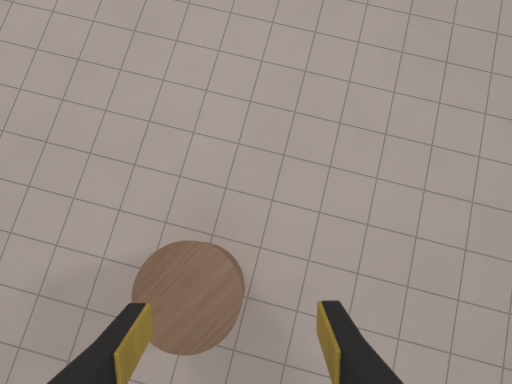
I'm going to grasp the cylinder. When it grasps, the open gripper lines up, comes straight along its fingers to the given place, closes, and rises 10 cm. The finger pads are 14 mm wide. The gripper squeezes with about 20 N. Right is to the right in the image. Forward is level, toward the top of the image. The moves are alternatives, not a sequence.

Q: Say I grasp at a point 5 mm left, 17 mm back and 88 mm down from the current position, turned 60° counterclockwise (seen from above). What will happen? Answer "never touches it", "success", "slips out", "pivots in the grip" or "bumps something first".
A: slips out

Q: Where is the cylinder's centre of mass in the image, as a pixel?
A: [193, 291]

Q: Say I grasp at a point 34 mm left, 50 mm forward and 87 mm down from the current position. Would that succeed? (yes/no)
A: no

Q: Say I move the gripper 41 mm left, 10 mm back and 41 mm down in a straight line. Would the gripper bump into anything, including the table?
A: No.
